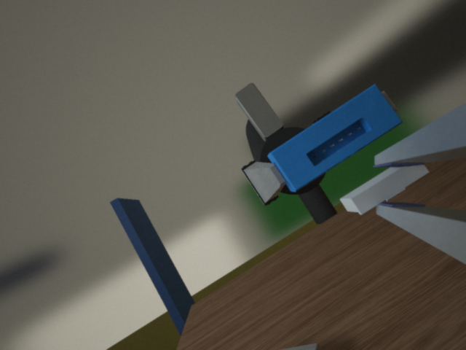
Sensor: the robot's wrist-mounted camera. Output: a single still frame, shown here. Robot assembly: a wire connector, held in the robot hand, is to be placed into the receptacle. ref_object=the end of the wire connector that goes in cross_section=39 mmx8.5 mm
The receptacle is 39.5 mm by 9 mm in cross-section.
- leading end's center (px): (372, 187)
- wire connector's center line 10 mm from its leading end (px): (382, 186)
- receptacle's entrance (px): (338, 141)
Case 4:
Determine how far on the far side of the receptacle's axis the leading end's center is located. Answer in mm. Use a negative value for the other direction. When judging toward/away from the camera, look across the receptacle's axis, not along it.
12
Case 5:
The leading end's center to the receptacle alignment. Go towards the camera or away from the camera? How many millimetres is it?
12 mm towards
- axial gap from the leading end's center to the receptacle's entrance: 2 mm
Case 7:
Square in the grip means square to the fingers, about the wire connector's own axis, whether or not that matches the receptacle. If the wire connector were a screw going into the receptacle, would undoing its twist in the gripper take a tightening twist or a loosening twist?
It would take a tightening twist of 31 degrees.
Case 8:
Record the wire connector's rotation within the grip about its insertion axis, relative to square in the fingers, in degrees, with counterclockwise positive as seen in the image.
+31°
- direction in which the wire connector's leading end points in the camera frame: [0.03, 0.11, 0.99]
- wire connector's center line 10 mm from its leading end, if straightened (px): (381, 187)
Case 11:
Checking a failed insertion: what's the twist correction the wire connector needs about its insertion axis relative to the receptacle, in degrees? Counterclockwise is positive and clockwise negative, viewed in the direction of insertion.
2°
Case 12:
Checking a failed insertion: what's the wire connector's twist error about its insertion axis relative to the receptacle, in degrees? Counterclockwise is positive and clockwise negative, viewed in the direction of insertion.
-2°
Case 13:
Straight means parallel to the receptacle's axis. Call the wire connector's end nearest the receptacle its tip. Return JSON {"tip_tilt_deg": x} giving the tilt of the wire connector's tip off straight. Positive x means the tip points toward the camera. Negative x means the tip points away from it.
{"tip_tilt_deg": 3}
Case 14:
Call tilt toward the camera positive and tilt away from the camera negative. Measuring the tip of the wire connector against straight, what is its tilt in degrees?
+3°
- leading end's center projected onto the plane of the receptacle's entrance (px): (371, 187)
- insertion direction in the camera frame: [0.07, 0.04, 1.00]
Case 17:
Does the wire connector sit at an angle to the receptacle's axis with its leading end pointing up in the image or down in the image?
down
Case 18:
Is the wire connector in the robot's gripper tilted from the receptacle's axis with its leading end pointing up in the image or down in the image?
down
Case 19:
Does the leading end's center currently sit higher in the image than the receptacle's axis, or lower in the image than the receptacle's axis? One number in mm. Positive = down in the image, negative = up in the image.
29
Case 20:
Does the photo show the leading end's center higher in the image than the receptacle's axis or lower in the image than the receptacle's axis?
lower
